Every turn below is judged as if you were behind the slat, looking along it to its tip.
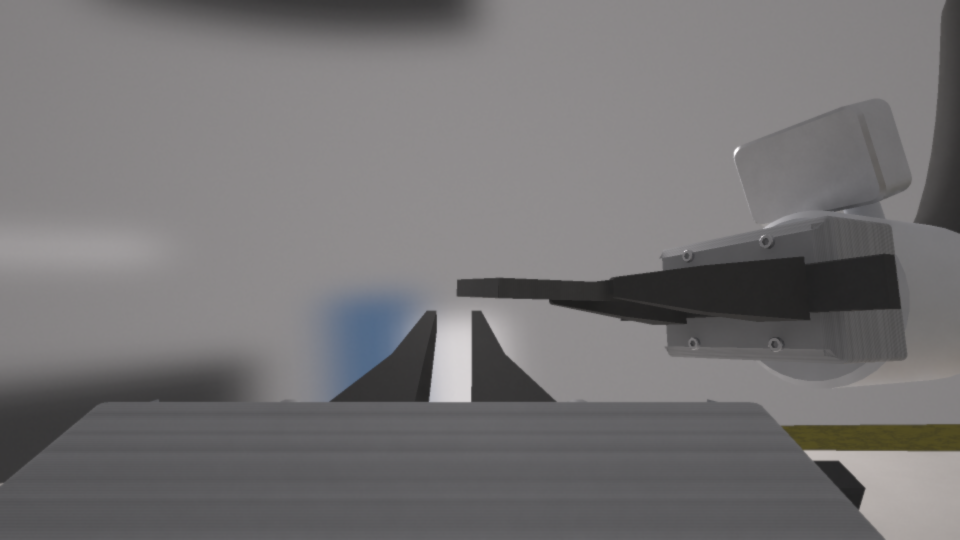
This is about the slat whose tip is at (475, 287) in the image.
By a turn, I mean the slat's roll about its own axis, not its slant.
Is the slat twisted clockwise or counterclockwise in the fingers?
Counterclockwise
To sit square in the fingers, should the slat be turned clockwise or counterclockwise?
Clockwise
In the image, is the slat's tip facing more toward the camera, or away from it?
Toward
